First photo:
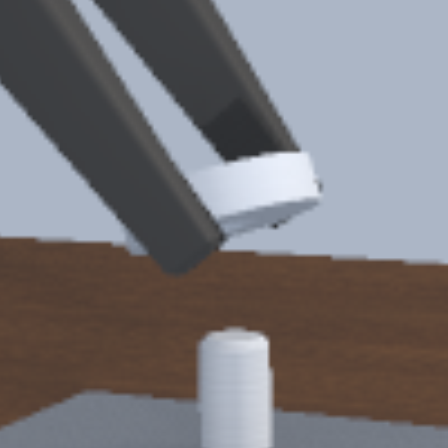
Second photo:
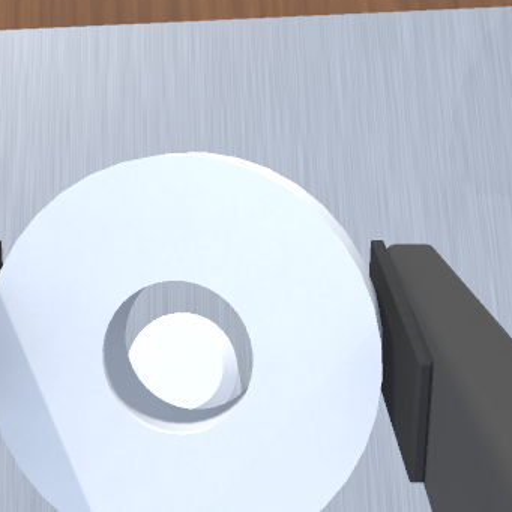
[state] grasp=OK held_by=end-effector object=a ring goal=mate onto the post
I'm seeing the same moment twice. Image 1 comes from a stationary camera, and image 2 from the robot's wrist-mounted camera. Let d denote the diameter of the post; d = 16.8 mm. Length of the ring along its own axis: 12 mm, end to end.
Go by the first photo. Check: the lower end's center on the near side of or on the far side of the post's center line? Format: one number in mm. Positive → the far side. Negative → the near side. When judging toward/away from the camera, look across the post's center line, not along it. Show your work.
Lower end at (225, 227), post at (234, 335)
Gap along the axis ≈ 26.5 mm
Pushed straight on, it lands at (227, 338)
Its miss has a component of 2.8 px to the near side
Scale that way ≈ 0.86 px/mm
Offset = 2.8 / 0.86 = 3.3 mm
Final answer: -3.3
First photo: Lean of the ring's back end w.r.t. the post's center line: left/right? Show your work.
Lower end at (225, 227)
10 mm back along its center line: (214, 187)
If it were straight, that would be at (225, 185)
The difference has a component of 10.5 px left
At about 4.19 px/mm, that's 10.5 / 4.19 = 2.5 mm
Its back end leans asin(2.5 / 10) = 14° that way, so its lower end points right
Final answer: Left
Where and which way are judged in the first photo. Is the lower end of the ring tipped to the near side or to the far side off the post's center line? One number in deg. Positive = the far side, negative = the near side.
-15
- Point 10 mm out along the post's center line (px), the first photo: (234, 294)
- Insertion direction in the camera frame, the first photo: [0.01, 1.00, 0.03]
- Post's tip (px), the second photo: (180, 366)
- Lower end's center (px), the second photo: (194, 338)
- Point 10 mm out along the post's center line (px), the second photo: (175, 356)
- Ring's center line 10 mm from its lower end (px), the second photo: (179, 354)
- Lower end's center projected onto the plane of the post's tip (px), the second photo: (205, 367)
